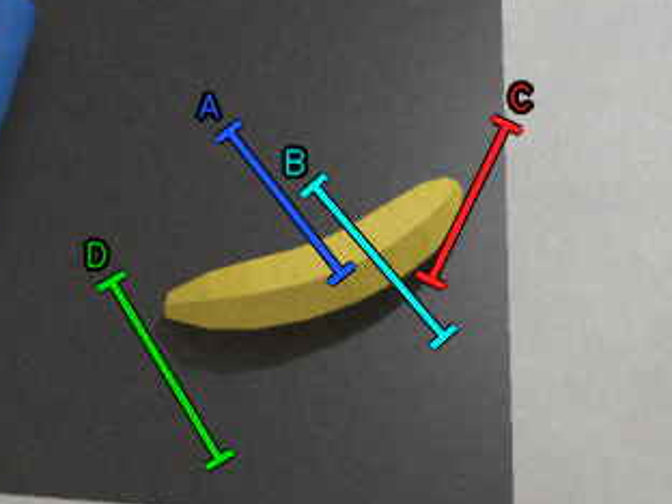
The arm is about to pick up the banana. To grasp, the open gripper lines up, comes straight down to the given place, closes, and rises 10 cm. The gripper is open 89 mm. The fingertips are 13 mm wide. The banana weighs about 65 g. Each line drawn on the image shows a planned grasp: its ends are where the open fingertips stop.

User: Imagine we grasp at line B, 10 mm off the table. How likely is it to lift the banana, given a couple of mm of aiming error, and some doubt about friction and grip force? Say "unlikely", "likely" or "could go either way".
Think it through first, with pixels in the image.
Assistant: Open fingertips: (314, 185) and (443, 336)
Way in: clear.
The fingers overlap it by 17 mm from their tips.
Width at the pads: 31 mm
Once gripped, the pads press on it head-on.
Weight: about 65 g
Center of mass: (331, 263), 18 mm horizontally from the middle of where it's gripped
The pads can hold that.
Answer: likely
